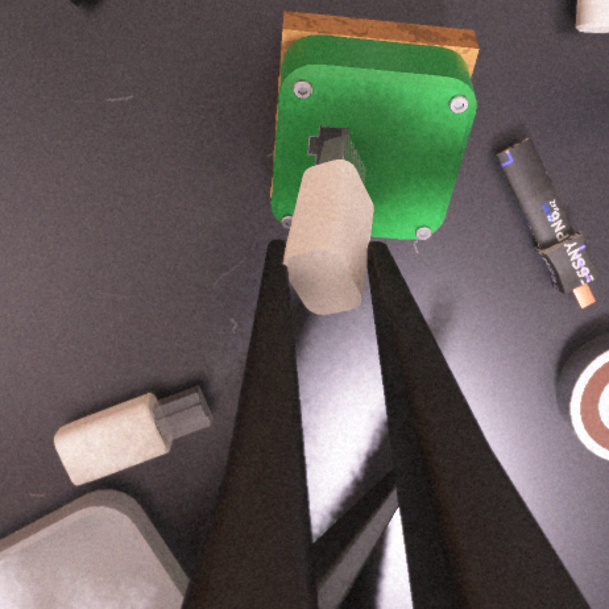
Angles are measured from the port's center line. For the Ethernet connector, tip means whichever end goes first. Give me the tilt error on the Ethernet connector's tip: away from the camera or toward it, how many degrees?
Away from the camera, 1.6°

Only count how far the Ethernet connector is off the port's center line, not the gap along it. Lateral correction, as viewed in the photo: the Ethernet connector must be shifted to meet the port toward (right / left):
Left

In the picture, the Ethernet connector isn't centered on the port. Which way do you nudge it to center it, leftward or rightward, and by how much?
Leftward, 3.6 mm

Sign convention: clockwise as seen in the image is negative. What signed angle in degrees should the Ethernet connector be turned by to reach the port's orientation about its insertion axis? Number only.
-30.2

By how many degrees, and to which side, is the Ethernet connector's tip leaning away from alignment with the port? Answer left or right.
6.8 degrees, right

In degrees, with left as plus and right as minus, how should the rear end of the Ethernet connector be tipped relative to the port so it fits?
-6.8°
